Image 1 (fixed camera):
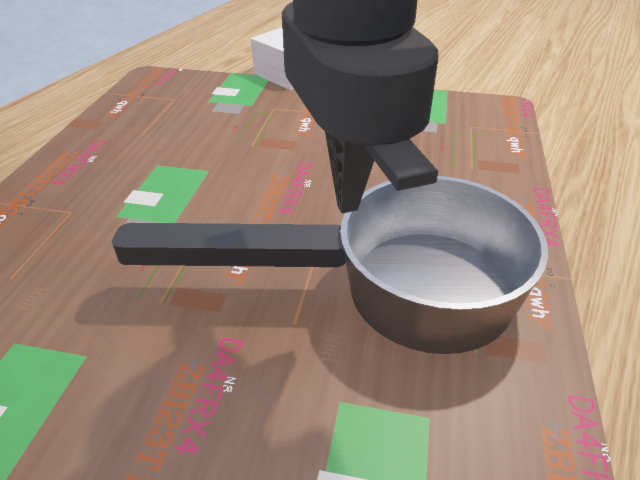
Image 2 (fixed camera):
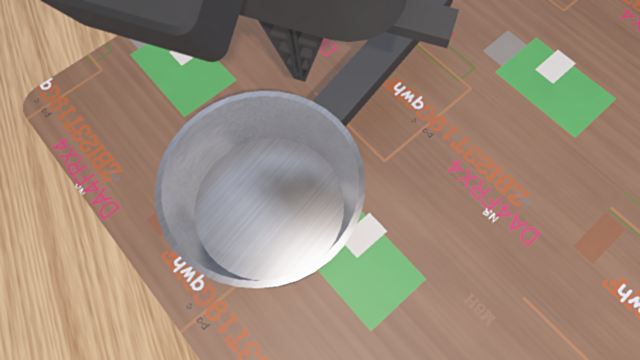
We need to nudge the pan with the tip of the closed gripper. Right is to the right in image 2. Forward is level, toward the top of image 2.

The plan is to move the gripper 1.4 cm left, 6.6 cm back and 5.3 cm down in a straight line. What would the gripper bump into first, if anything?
Nothing
